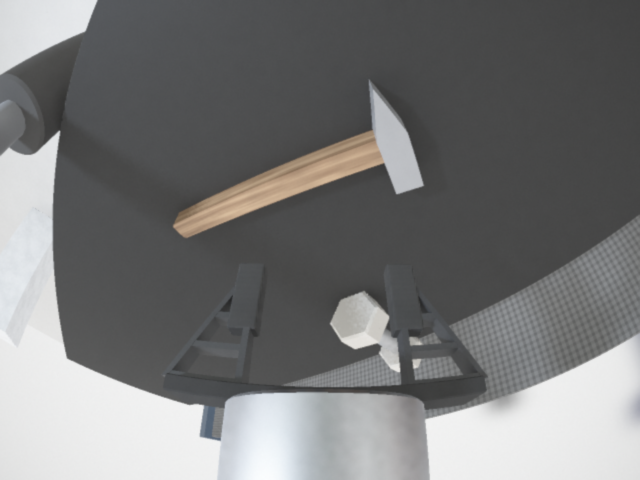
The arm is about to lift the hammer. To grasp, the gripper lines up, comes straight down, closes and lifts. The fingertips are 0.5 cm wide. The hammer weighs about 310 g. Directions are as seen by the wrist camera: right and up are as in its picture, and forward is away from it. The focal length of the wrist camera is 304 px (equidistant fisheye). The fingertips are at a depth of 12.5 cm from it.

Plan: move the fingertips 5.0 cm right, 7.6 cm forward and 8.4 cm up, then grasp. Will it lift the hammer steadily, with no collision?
Yes.
